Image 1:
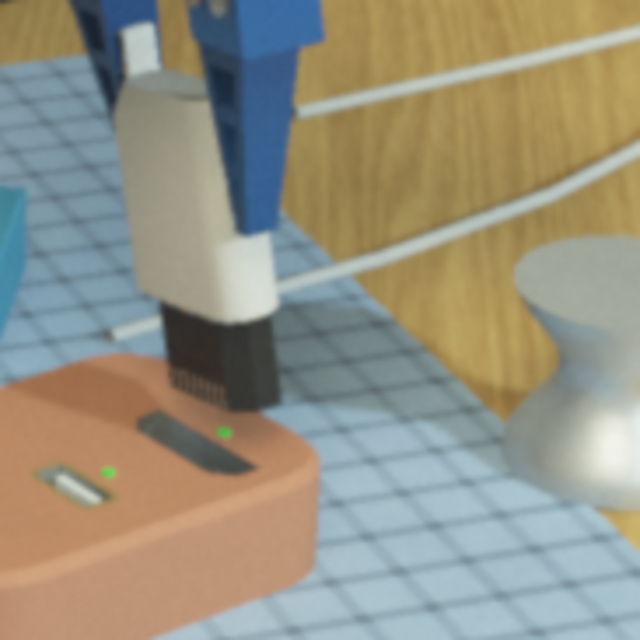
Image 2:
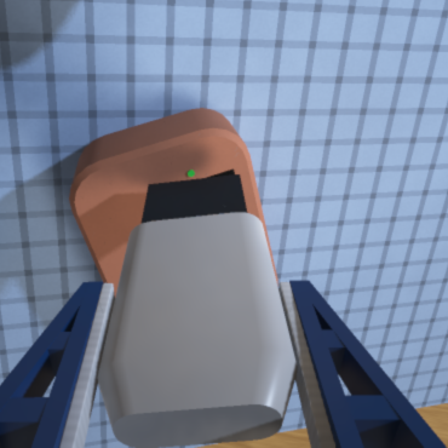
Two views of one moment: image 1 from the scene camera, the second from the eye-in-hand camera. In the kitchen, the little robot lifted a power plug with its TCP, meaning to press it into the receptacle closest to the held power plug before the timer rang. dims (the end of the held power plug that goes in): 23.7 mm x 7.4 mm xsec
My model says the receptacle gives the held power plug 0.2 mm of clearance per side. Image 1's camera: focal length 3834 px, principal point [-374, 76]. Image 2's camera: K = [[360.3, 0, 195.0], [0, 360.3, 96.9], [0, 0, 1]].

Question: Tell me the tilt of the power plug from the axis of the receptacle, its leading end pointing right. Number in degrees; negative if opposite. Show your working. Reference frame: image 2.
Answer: Leading end at [195, 190]
50 mm back along its center line: [197, 425]
If it were straight, that would be at [260, 397]
The difference has a component of 70.5 px left
At about 7.66 px/mm, that's 70.5 / 7.66 = 9.2 mm
Its back end leans asin(9.2 / 50) = 11° that way, so its leading end points right
Answer: +11
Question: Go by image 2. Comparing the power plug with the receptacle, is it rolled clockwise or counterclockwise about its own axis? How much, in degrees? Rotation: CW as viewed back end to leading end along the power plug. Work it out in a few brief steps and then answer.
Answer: Across its leading end, its midline runs from [151, 195] to [240, 185]
Matched to the receptacle, that would run from [152, 199] to [240, 181]
So it's rolled about 6° clockwise
Answer: clockwise, 6°
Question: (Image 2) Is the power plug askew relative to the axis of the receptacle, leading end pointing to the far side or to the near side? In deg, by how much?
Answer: near side, 3°
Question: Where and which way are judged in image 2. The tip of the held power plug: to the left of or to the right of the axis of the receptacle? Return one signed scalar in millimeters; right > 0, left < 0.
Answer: -0.1
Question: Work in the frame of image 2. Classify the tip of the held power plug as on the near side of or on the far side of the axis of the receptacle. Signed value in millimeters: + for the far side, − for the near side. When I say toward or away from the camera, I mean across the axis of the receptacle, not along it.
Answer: -5.6
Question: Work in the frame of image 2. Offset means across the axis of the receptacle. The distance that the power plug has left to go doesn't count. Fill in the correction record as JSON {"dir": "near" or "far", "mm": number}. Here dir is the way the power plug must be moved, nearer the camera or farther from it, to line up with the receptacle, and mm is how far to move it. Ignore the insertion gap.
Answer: {"dir": "far", "mm": 5.6}
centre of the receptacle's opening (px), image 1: [190, 445]
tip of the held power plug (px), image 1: [219, 393]
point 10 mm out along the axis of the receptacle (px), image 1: [192, 387]
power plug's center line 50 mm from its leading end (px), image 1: [178, 86]
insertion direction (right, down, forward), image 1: [0.03, 0.92, 0.38]
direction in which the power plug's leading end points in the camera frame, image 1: [0.16, 0.95, 0.25]
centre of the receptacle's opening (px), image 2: [196, 192]
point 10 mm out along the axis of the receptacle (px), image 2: [203, 213]
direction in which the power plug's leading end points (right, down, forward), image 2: [0.00, -0.39, 0.92]
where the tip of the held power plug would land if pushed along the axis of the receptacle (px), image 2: [191, 176]
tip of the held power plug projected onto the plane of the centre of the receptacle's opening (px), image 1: [217, 434]
